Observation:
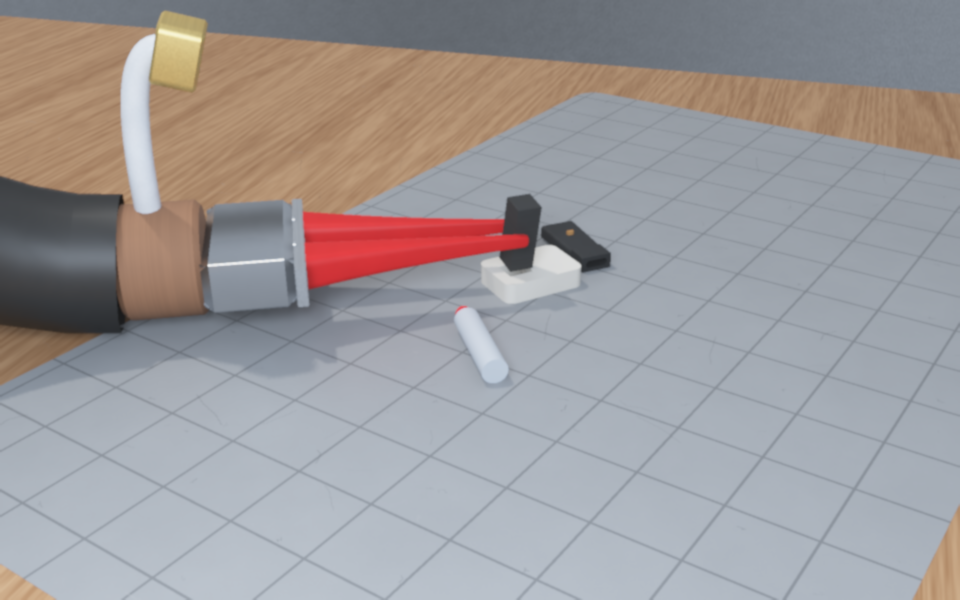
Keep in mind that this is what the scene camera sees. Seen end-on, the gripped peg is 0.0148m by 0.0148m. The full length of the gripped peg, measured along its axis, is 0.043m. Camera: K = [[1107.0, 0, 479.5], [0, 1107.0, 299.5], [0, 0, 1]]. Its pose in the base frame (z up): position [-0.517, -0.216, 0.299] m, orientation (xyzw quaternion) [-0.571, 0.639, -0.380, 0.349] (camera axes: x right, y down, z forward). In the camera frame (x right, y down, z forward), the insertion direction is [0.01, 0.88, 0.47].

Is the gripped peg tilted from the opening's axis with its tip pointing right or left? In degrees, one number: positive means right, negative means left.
-6
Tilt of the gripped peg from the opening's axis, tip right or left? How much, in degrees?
left, 6°
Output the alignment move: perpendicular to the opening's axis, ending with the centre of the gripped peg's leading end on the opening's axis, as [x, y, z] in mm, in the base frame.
[0.0, -0.1, 0.0]
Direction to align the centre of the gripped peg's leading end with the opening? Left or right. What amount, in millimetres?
right, 0.1 mm
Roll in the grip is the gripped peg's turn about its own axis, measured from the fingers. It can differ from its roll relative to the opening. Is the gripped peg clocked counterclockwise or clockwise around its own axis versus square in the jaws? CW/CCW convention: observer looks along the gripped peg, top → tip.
counterclockwise
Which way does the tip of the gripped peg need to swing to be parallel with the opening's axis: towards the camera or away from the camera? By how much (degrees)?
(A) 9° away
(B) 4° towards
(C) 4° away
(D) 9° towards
D
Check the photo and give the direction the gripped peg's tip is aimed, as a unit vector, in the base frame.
[0.16, 0.09, -0.98]
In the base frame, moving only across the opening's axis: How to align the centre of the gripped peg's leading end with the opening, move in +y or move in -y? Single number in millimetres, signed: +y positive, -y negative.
-0.1
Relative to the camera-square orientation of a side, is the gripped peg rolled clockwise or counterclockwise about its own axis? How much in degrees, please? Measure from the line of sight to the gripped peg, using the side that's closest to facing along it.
counterclockwise, 31°
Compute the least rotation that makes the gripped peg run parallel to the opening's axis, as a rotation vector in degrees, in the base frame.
[-5, 9, 0]
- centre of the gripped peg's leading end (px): (515, 263)
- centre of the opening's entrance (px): (515, 268)
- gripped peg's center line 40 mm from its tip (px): (523, 205)
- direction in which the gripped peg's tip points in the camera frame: [-0.10, 0.80, 0.60]
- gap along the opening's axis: 3.1 mm
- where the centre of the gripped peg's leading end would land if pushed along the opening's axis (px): (515, 268)
